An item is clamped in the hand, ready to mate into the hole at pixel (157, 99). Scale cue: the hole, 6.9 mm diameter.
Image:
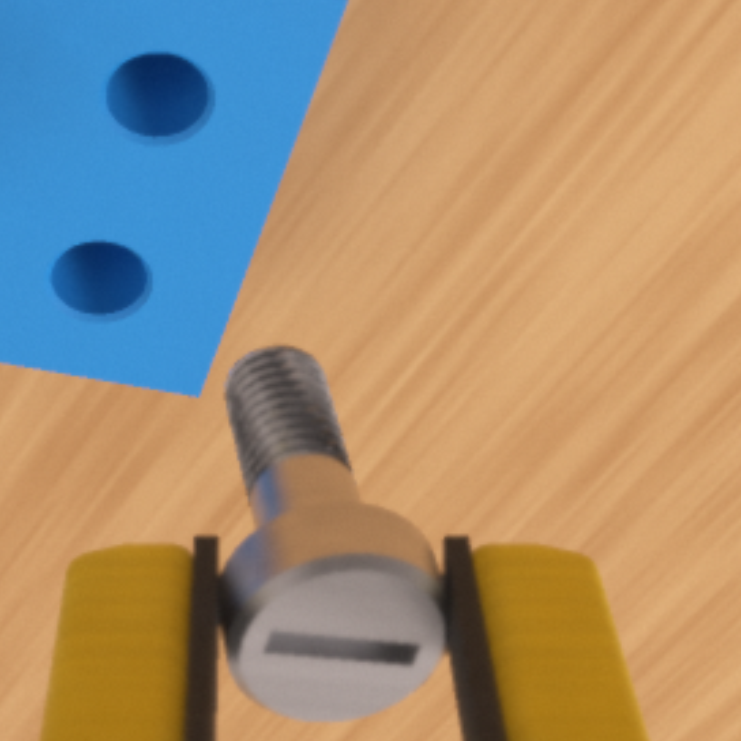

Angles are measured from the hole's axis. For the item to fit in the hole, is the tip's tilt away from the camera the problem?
Yes
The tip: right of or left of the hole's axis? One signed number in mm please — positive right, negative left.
6.1
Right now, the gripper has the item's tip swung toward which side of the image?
Left
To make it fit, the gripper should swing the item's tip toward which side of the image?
Right
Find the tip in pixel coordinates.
[273, 383]
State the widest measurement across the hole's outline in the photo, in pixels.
103
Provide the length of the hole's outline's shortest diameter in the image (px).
84
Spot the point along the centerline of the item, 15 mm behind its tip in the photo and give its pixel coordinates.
[319, 558]
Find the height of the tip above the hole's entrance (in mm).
28.4
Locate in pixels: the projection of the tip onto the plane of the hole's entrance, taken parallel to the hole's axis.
[247, 93]
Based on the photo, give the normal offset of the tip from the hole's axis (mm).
6.1
